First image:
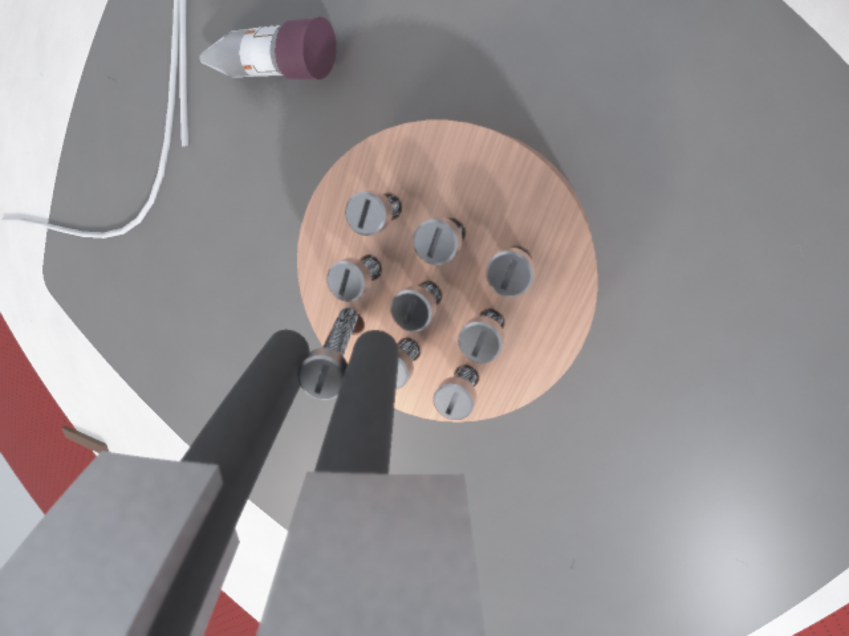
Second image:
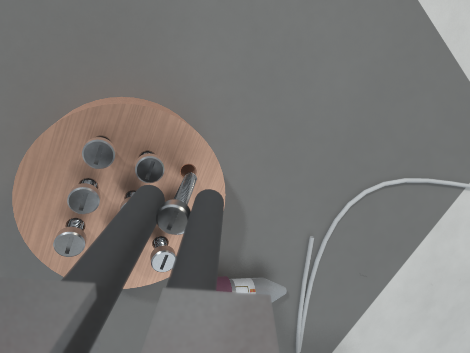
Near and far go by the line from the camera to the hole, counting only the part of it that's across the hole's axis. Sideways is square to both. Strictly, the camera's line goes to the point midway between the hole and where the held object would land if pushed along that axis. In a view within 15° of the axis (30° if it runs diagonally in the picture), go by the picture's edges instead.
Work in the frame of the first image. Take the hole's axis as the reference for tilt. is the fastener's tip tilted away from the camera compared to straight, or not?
yes
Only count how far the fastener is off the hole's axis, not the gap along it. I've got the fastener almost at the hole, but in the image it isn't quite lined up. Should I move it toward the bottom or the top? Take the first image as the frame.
bottom
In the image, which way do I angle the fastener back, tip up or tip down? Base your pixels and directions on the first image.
Tip down
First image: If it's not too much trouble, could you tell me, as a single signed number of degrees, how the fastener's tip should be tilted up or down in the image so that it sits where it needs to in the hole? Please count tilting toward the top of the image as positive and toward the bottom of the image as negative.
-11°
